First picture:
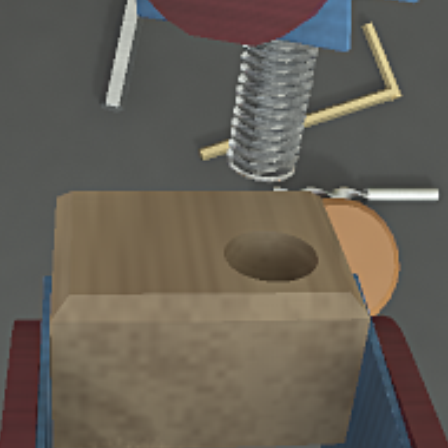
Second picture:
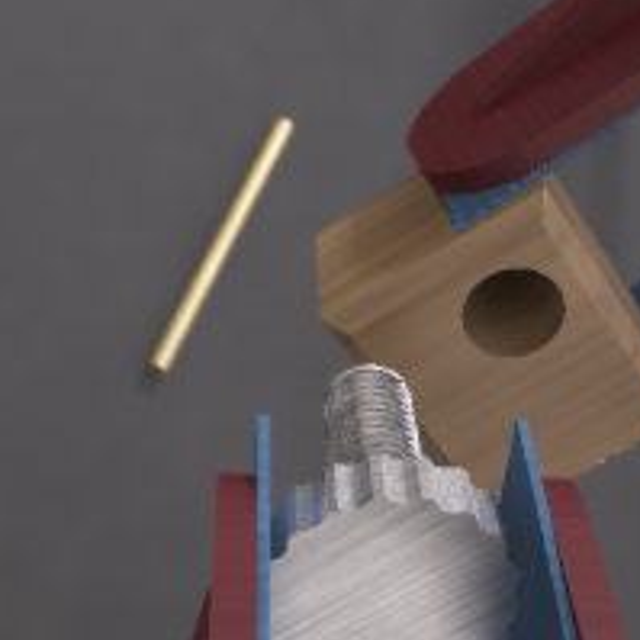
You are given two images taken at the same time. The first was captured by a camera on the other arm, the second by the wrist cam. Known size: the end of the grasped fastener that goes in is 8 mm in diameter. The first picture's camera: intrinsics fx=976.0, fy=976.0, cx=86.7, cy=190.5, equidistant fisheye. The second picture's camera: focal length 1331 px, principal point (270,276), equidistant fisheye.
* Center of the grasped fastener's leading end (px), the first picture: (260,165)
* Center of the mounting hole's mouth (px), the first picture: (271,255)
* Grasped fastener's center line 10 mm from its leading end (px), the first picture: (274,83)
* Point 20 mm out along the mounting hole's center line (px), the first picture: (290,64)
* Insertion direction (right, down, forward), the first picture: [0.00, 0.88, 0.48]
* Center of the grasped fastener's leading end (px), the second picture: (367,400)
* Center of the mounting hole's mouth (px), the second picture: (513,313)
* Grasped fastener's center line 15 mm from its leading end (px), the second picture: (378,496)
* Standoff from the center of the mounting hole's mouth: 2.2 mm
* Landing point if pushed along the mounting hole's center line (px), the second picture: (366,386)
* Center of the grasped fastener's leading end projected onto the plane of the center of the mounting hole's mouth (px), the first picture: (259,183)
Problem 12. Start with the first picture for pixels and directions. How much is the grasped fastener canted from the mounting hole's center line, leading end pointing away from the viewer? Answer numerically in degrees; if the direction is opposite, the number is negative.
1.5
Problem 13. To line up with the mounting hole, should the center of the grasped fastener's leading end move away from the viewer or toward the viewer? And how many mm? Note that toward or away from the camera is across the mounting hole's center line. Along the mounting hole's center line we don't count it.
14.8 mm toward
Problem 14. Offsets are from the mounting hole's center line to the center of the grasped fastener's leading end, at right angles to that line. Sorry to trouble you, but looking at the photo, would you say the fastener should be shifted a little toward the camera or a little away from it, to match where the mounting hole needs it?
toward
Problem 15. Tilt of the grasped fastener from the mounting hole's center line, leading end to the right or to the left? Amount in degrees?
4.3° left
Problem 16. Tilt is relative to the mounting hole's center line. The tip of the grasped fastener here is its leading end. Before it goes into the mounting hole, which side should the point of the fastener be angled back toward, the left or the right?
It should be angled back toward the right.
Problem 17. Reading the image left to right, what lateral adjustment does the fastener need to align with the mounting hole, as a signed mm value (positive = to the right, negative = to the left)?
+2.0 mm
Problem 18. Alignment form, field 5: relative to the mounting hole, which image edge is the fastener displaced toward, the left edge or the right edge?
Left edge
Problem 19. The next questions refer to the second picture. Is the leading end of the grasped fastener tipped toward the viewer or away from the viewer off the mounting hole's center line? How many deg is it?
4.5° away
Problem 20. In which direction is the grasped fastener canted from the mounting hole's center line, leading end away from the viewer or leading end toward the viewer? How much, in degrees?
4.5° away
